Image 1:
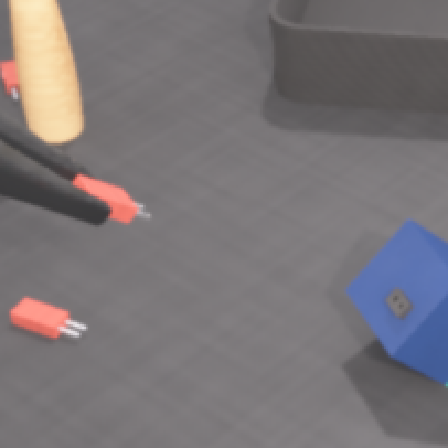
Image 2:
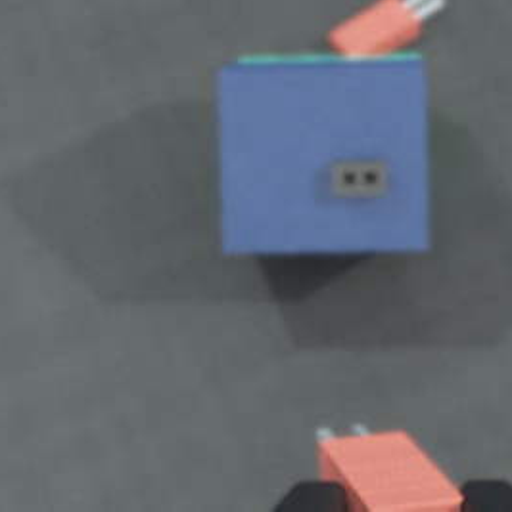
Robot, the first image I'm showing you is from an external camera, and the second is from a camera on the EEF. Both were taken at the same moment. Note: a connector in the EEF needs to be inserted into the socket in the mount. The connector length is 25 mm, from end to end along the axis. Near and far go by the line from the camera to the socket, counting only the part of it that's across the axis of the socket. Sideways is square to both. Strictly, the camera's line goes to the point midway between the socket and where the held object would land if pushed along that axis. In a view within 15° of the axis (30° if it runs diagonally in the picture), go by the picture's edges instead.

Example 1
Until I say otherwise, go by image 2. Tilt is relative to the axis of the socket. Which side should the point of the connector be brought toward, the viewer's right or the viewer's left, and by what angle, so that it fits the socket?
The viewer's right, 17.0°

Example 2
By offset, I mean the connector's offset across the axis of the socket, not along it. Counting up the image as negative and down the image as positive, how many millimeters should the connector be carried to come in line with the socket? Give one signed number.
-12.8 mm

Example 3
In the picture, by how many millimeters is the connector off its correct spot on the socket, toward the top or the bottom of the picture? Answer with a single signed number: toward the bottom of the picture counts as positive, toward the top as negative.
+12.8 mm

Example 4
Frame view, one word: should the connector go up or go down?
up
